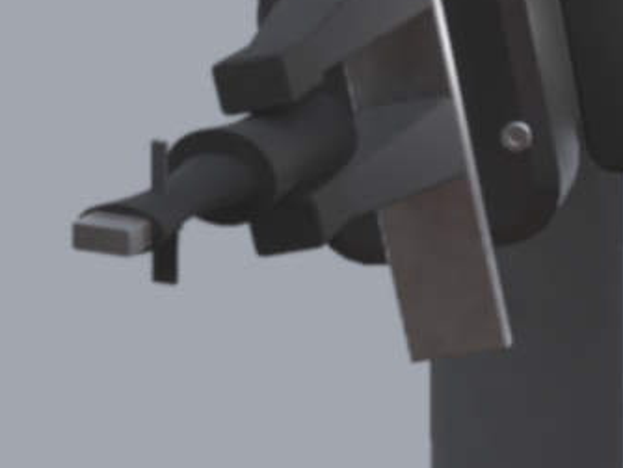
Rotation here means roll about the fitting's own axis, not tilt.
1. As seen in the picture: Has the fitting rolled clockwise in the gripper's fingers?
Yes

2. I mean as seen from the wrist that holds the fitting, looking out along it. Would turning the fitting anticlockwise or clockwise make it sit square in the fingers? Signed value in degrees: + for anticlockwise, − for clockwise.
-16
